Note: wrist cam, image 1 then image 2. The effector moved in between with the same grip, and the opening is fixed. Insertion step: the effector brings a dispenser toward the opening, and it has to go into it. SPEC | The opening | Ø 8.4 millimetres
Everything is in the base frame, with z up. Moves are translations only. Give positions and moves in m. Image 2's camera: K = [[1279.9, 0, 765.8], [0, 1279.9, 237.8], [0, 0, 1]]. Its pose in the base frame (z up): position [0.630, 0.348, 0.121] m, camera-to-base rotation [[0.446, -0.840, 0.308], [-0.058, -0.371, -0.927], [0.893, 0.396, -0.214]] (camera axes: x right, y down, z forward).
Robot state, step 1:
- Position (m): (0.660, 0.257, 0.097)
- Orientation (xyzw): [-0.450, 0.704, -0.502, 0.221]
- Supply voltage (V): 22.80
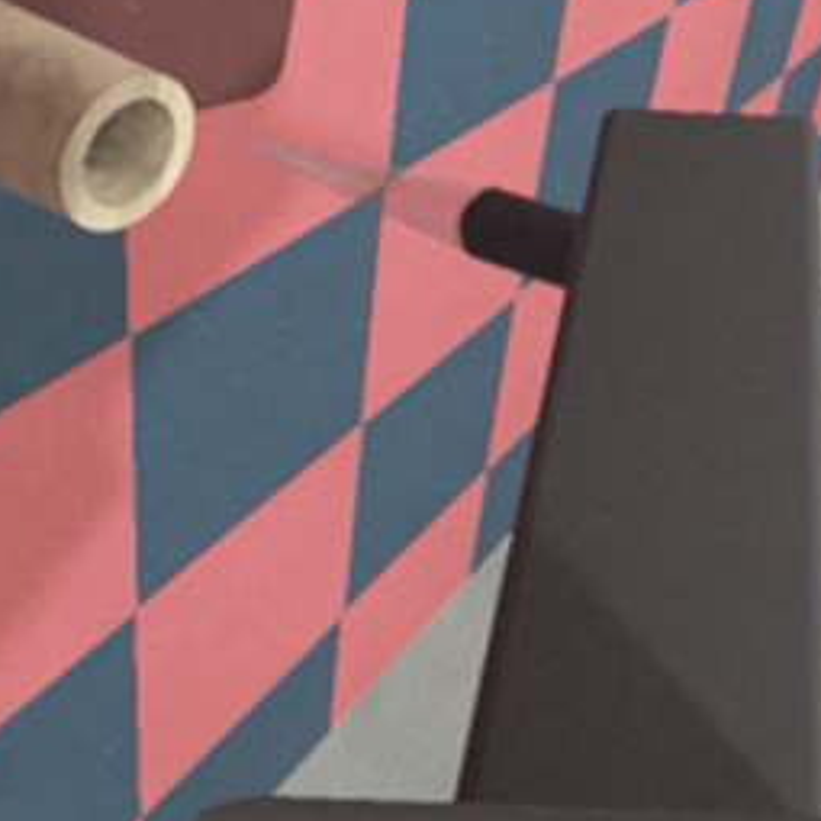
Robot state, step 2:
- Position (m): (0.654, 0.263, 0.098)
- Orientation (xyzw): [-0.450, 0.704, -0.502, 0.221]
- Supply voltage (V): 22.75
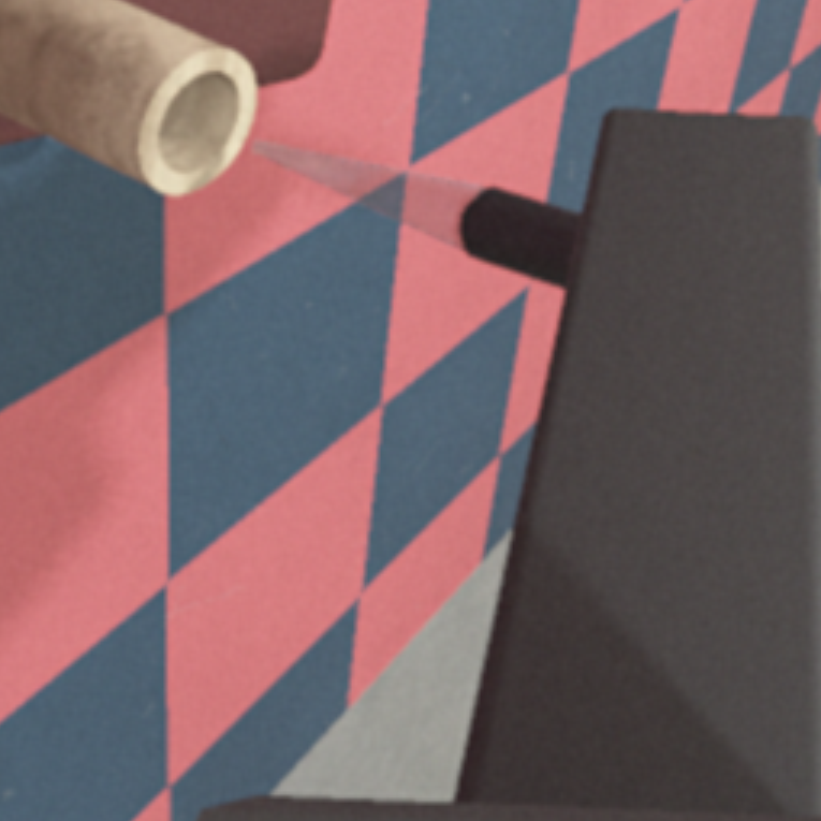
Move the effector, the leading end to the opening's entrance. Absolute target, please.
(0.653, 0.267, 0.096)
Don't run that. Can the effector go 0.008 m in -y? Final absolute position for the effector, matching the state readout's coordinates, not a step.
(0.654, 0.255, 0.098)
